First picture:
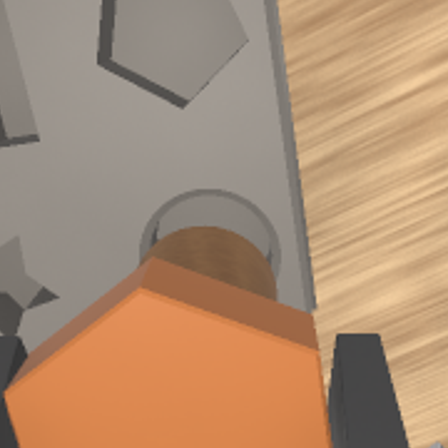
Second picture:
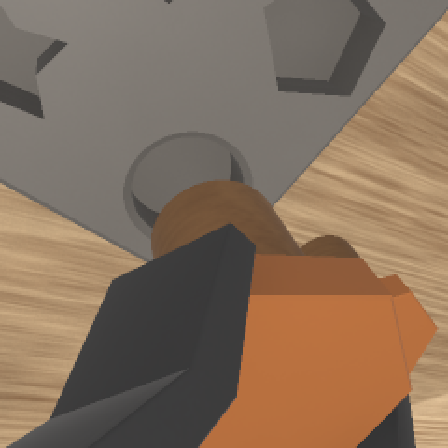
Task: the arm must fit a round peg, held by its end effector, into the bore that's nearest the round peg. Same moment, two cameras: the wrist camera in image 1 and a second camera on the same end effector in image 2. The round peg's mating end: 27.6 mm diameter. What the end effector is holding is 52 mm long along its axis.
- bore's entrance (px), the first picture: (210, 257)
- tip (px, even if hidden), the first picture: (205, 290)
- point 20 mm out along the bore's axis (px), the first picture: (203, 291)
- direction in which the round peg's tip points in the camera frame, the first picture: [0.00, -0.35, 0.94]
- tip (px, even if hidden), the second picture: (214, 233)
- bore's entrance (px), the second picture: (191, 192)
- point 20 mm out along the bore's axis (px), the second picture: (208, 231)
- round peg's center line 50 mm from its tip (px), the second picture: (287, 392)
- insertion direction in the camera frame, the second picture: [-0.39, -0.49, 0.78]
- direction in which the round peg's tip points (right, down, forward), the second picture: [-0.39, -0.49, 0.78]
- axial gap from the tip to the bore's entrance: 22 mm
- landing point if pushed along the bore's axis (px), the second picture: (195, 191)
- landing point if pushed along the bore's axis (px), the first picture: (212, 253)
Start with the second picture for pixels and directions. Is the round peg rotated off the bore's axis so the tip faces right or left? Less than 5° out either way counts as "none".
none
